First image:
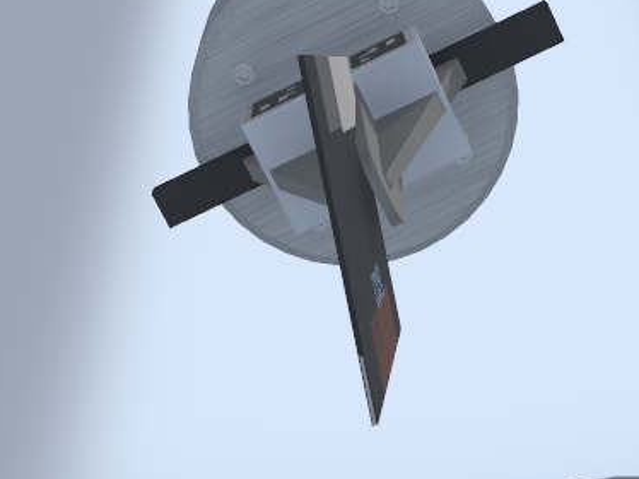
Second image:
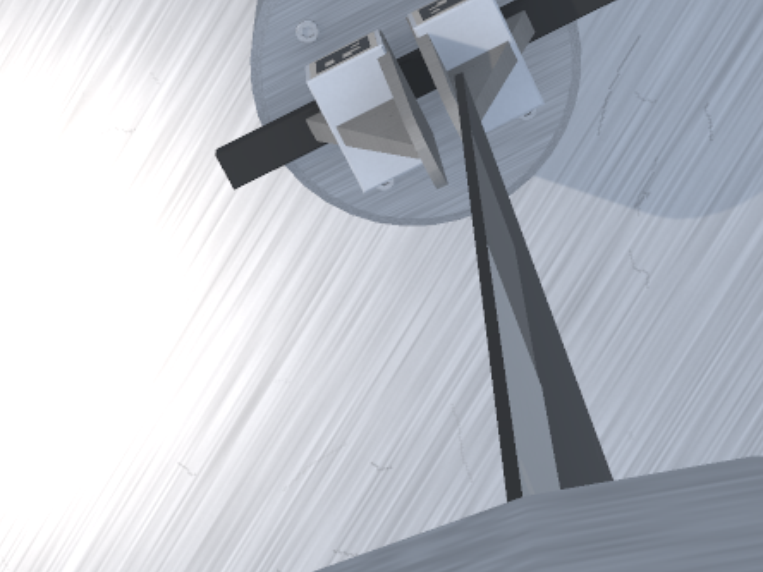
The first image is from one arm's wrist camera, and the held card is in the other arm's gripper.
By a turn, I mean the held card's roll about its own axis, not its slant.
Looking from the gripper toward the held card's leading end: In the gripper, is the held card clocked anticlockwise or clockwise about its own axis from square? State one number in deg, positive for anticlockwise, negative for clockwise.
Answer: +14
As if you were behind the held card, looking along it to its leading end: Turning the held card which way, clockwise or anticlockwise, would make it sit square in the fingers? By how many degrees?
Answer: clockwise, 14°
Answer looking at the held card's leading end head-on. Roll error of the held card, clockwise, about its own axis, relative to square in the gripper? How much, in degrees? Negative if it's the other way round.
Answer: +14
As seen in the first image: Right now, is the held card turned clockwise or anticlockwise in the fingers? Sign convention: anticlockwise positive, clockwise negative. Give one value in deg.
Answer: -14
